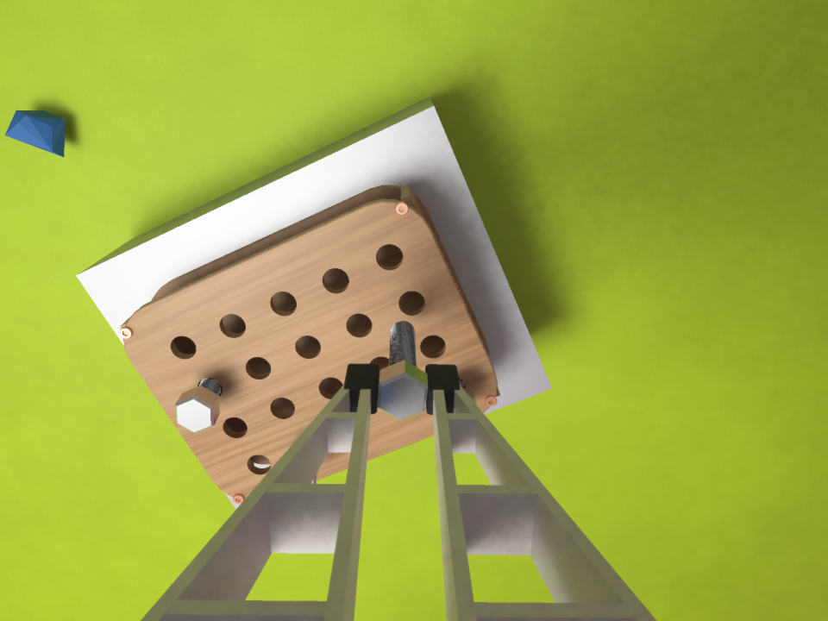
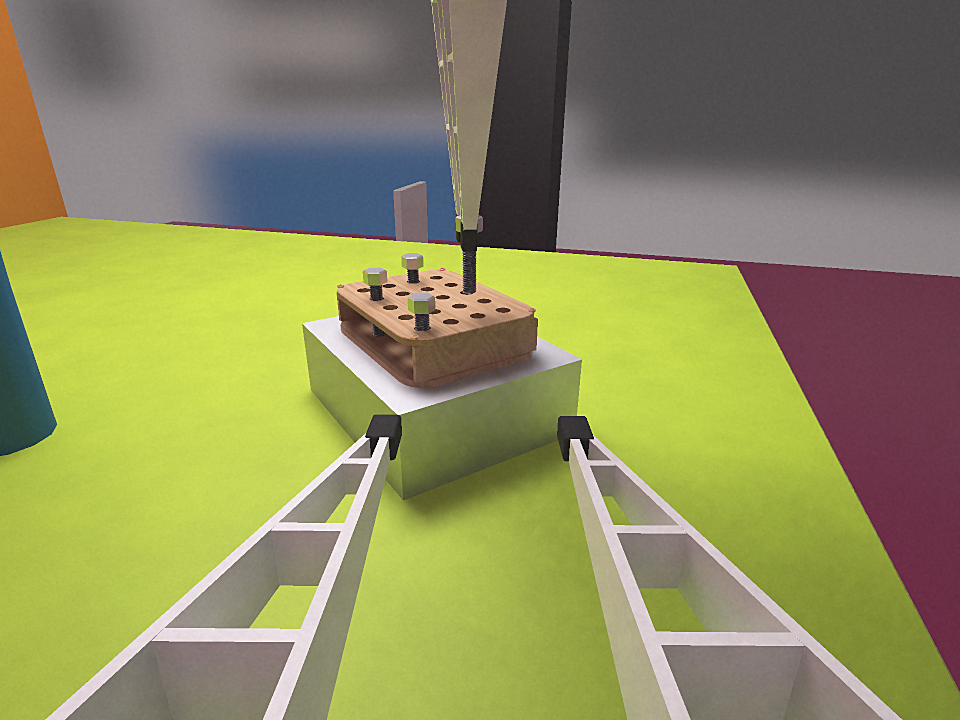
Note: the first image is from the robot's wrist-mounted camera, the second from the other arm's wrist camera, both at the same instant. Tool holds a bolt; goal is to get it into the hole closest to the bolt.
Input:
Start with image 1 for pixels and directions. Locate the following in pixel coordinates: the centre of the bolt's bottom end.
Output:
[402, 331]

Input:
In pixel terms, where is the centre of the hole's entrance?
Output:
[411, 303]

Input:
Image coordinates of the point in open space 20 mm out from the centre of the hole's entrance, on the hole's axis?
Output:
[412, 327]

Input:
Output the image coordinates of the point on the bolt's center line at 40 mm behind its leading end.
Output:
[402, 395]

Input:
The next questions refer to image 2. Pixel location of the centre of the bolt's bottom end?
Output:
[469, 291]

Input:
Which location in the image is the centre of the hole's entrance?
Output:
[477, 315]

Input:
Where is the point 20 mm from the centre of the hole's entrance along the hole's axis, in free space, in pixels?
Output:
[477, 281]

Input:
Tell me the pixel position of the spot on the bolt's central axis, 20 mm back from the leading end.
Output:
[469, 256]

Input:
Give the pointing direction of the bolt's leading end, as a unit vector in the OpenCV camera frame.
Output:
[-0.01, 0.91, 0.42]

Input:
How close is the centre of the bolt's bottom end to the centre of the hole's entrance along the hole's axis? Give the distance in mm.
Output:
13 mm

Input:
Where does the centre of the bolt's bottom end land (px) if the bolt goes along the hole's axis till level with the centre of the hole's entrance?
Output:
[469, 314]

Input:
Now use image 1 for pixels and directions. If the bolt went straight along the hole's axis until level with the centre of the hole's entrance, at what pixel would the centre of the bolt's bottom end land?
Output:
[402, 315]

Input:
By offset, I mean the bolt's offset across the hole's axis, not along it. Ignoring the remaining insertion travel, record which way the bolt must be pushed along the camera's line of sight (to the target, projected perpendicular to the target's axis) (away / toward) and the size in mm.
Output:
Toward, 4 mm

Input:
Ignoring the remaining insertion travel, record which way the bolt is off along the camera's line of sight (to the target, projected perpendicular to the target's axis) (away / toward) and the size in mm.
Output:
Away, 4 mm

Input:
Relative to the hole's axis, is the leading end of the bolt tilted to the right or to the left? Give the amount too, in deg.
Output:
0 deg

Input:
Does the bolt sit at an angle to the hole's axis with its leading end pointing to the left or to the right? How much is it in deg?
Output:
0 deg

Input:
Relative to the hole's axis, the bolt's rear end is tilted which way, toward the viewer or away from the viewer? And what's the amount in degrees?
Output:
0 deg

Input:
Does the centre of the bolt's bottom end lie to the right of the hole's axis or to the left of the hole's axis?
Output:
Left

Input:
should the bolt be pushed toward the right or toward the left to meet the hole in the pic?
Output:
toward the right
